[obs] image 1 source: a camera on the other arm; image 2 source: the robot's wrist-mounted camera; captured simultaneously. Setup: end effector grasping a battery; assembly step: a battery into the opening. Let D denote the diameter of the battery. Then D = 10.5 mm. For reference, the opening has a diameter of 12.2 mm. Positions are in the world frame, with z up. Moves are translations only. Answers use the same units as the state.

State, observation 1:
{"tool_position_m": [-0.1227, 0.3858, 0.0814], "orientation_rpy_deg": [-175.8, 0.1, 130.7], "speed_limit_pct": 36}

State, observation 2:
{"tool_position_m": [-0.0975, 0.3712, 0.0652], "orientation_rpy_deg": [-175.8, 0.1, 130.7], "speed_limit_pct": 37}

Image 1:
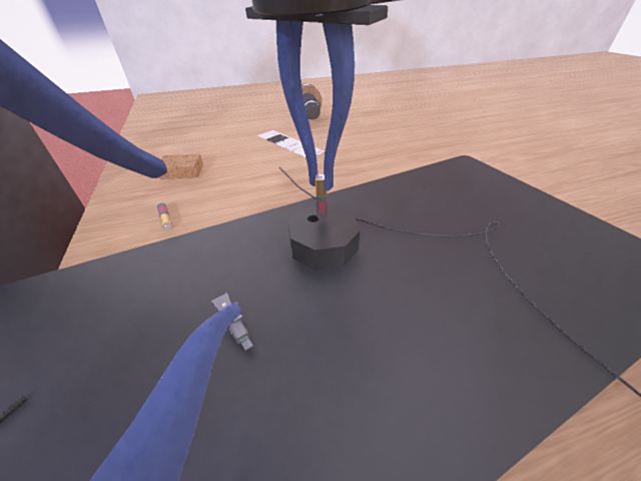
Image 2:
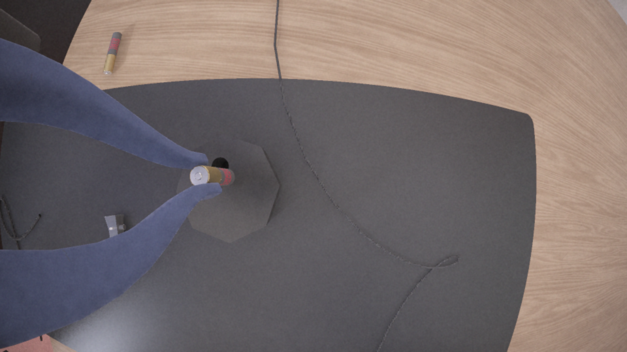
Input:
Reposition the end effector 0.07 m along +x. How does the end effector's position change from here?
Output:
[0.0700, 0.0000, 0.0000]
